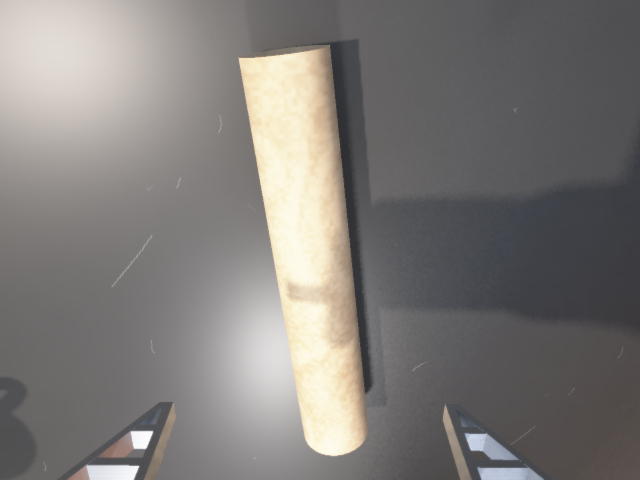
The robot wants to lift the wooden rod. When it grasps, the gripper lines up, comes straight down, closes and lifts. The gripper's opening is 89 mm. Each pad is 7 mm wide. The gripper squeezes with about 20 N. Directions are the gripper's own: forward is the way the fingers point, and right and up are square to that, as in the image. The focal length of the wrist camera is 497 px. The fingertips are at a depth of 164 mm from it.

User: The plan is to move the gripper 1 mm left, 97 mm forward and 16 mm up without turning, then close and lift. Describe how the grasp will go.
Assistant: It's held firmly, and lifts cleanly.

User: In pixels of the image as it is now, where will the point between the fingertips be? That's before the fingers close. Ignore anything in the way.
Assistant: (309, 242)

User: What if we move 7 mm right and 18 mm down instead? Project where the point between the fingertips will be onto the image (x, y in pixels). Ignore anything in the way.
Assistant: (329, 451)

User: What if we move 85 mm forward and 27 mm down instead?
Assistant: (310, 330)
